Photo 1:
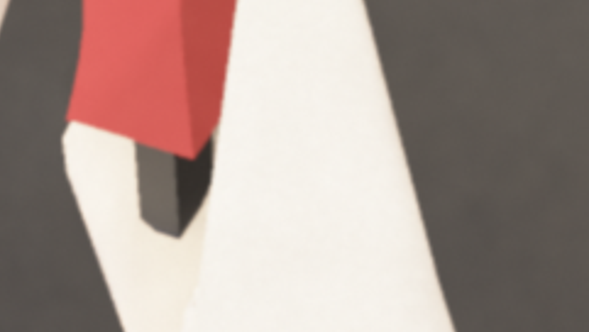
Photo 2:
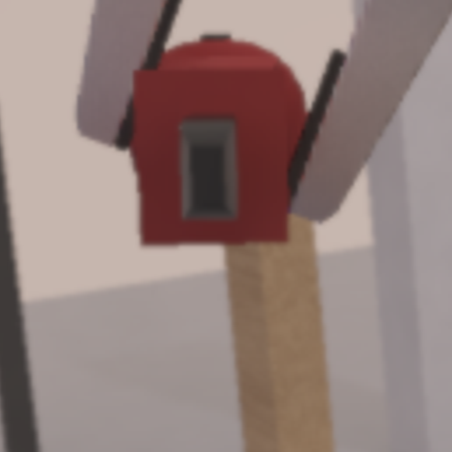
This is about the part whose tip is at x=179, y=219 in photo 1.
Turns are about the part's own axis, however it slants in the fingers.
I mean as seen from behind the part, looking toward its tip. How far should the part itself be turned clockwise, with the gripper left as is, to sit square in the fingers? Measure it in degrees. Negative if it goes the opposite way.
-22

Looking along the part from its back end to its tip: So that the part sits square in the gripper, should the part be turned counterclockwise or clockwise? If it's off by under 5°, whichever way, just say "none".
Counterclockwise
